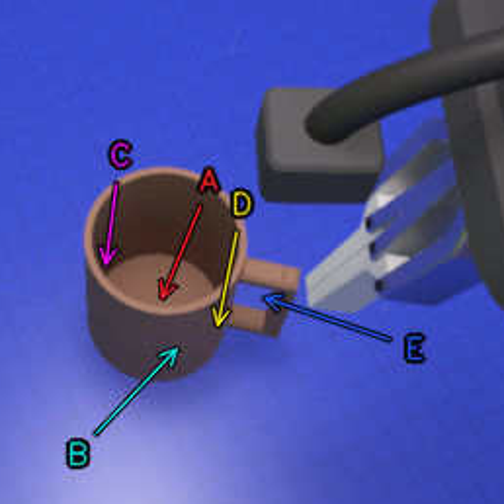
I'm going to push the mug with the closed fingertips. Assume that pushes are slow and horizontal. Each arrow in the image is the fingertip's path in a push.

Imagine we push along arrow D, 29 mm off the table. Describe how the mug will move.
It slides, and turns clockwise by about 35° (seen from above).

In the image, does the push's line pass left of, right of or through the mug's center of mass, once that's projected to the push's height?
Right of it

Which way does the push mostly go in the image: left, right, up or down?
down
